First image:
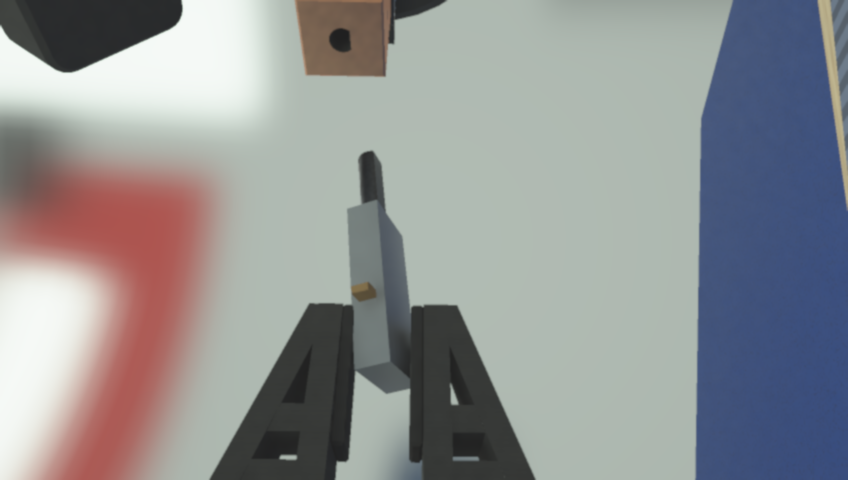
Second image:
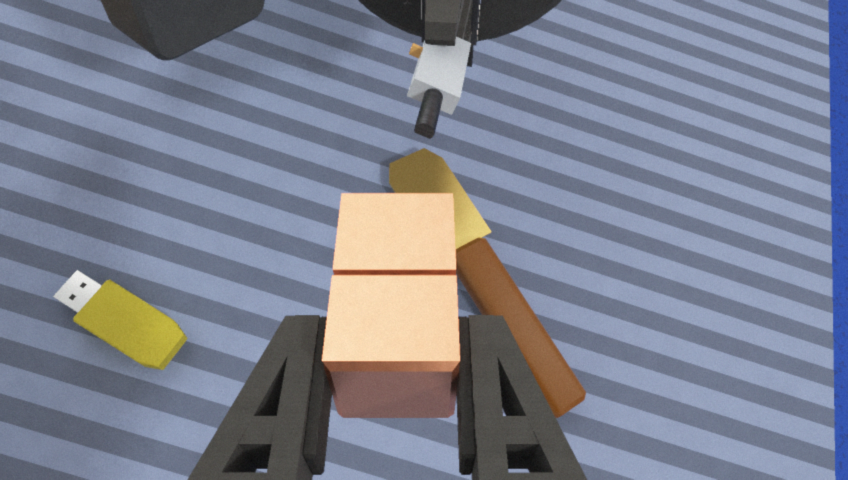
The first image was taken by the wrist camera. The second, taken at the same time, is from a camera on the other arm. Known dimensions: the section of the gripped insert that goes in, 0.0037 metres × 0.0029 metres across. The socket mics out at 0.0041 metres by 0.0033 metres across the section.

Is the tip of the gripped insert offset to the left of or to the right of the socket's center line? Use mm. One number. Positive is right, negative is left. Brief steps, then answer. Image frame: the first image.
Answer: Tip at (370, 158), socket at (342, 40)
Gap along the axis ≈ 26.7 mm
Pushed straight in, it lands at (379, 59)
Its miss has a component of 40.0 px right
Scale that way ≈ 5.88 px/mm
Offset = 40.0 / 5.88 = 6.8 mm
=> 6.8
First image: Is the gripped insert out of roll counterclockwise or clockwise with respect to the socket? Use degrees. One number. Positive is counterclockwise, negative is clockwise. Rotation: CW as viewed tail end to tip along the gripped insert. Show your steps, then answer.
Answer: Across its tip, its midline runs from (361, 161) to (380, 156)
Matched to the socket, that would run from (360, 159) to (380, 158)
So it's rolled about 20° counterclockwise
=> 20
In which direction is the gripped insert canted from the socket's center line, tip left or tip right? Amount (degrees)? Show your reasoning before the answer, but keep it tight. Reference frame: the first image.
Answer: Tip at (370, 158)
30 mm back along its center line: (386, 353)
If it were straight, that would be at (354, 336)
The difference has a component of 36.0 px right
At about 8.84 px/mm, that's 36.0 / 8.84 = 4.1 mm
Its tail end leans asin(4.1 / 30) = 8° that way, so its tip points left
=> Left, 8 deg
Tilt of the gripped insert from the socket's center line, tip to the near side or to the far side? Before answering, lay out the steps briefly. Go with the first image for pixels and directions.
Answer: Tip at (370, 158)
30 mm back along its center line: (386, 353)
If it were straight, that would be at (354, 336)
The difference has a component of 18.4 px to the far side
At about 4.82 px/mm, that's 18.4 / 4.82 = 3.8 mm
Its tail end leans asin(3.8 / 30) = 7° that way, so its tip points to the near side
=> Near side
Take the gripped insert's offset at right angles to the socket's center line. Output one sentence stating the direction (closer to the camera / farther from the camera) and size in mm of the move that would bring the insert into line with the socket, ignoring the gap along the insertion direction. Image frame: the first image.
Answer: Move it 2.3 mm closer to the camera.
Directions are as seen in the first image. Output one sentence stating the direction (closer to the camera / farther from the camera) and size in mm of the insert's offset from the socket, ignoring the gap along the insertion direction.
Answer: The insert is 2.3 mm farther from the camera.
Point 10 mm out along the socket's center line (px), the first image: (336, 72)
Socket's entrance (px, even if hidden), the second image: (399, 226)
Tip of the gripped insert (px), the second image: (424, 131)
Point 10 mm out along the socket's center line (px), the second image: (400, 174)
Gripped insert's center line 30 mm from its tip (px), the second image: (445, 49)
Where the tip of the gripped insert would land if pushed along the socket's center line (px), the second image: (424, 253)
